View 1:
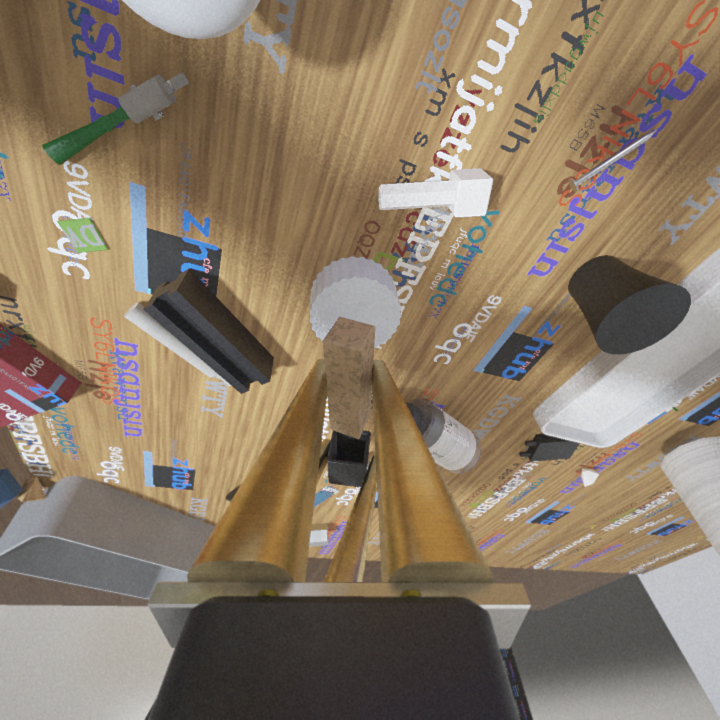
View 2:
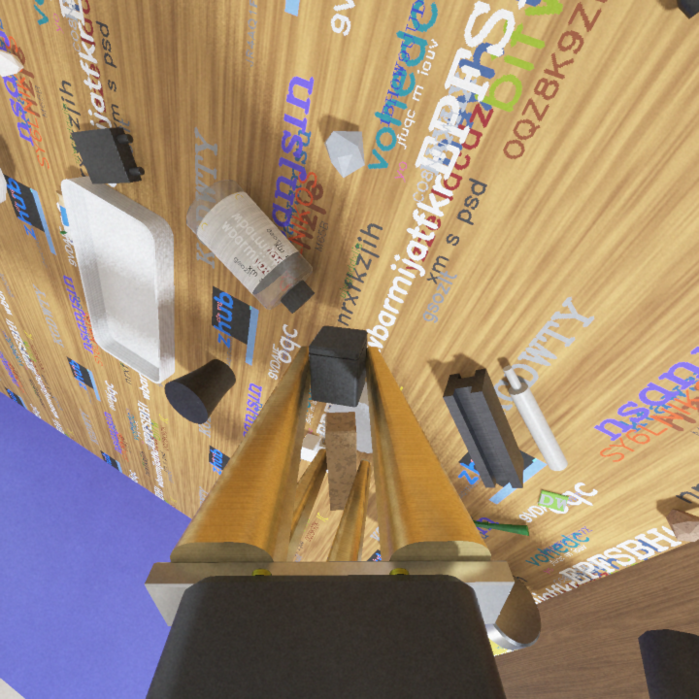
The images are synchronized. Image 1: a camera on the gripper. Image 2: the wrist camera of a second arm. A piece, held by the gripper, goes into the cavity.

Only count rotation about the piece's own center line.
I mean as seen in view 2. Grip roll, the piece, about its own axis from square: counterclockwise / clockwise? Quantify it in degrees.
counterclockwise, 22°
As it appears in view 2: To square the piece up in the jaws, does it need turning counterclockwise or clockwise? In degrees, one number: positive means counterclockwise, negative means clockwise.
-22
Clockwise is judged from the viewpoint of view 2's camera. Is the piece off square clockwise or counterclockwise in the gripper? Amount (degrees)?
counterclockwise, 22°
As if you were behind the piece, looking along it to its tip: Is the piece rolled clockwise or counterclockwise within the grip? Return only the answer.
clockwise
